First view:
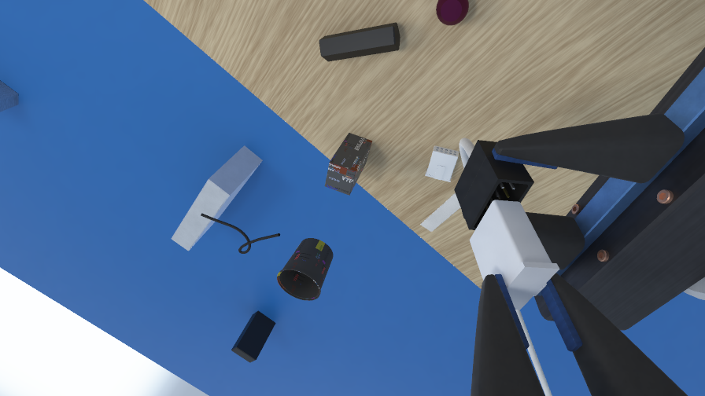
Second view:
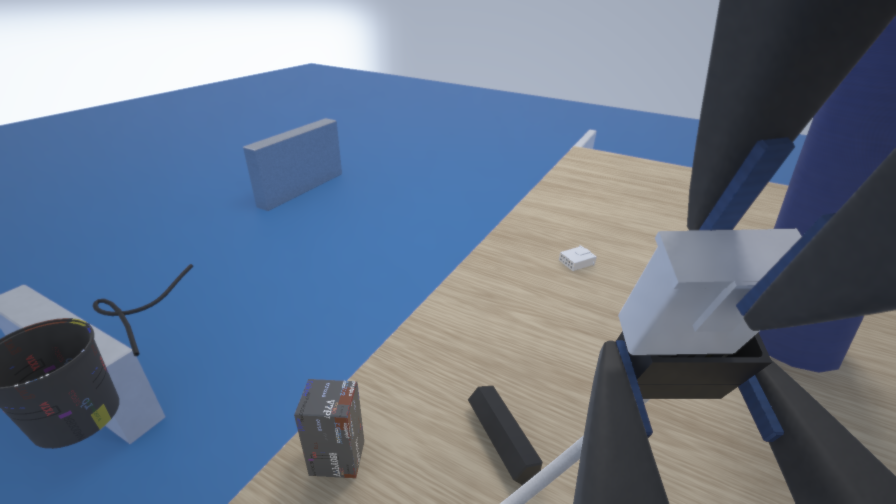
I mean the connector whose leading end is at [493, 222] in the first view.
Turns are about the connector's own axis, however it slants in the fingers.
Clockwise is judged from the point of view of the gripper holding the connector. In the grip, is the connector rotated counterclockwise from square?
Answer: No

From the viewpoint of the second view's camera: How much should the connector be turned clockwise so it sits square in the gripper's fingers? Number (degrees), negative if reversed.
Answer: -7.6

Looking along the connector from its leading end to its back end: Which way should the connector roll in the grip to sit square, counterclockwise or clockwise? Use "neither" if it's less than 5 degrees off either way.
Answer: Clockwise

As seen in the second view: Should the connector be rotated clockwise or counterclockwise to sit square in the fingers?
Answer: Counterclockwise
